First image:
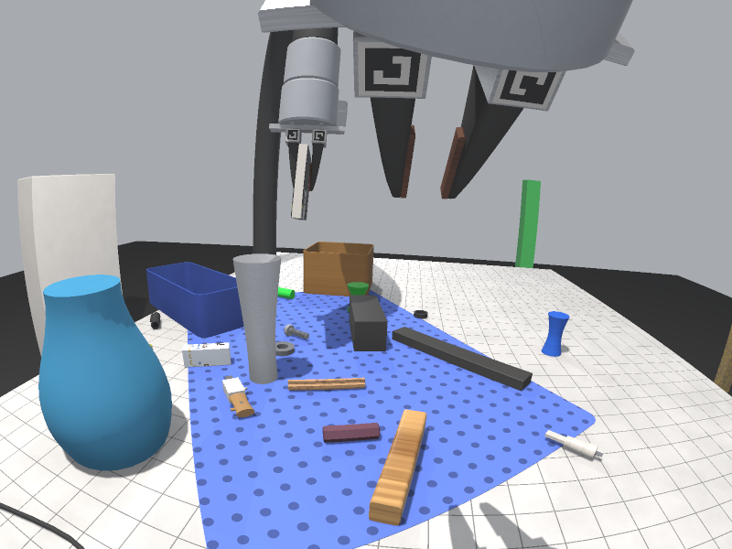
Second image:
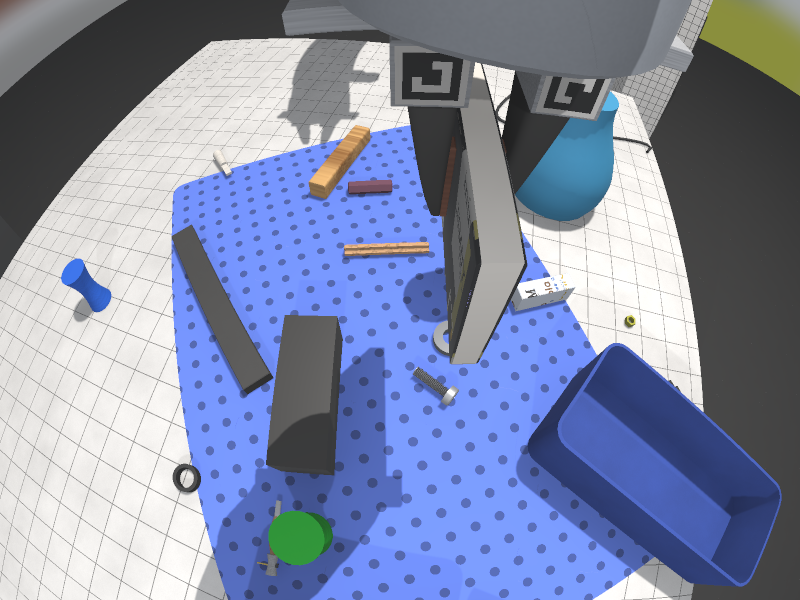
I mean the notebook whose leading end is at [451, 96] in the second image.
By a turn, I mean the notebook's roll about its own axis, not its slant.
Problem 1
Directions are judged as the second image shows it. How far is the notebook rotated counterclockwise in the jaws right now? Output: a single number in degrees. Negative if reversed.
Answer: +2.5
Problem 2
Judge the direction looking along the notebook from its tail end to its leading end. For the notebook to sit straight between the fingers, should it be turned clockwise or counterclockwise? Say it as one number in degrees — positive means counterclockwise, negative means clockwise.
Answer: -2.5
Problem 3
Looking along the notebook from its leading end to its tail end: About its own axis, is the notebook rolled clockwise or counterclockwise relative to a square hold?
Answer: Clockwise
